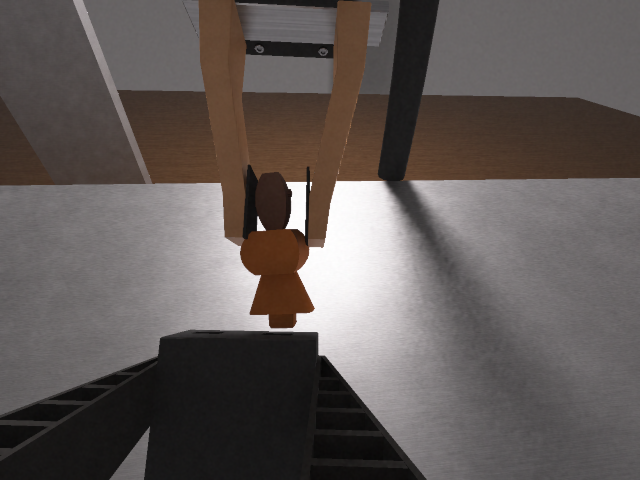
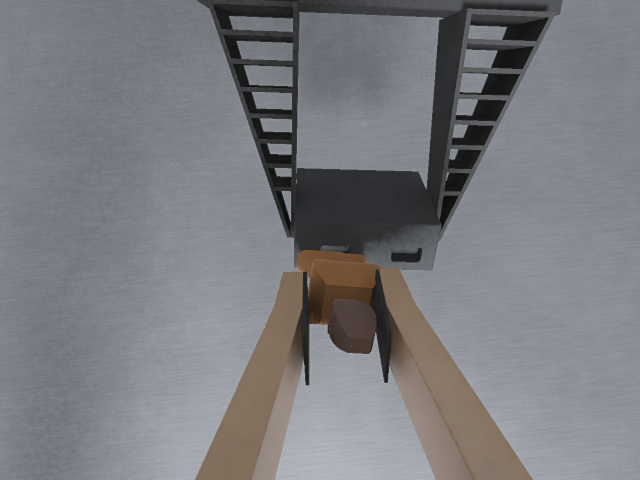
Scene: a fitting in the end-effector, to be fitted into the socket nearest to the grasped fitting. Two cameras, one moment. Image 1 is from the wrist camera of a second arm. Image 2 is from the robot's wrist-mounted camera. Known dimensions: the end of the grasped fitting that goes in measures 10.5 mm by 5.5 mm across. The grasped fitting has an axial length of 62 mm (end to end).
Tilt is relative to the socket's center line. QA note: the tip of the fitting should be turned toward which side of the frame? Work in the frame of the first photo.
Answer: Left
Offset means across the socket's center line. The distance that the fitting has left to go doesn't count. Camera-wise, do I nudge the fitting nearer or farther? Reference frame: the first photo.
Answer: farther
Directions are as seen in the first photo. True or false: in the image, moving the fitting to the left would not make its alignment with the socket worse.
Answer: True
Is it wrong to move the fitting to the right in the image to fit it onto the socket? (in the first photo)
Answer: Yes
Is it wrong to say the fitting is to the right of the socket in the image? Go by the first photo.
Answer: No
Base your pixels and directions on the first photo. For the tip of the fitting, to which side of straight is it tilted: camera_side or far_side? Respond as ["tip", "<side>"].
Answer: ["tip", "far_side"]
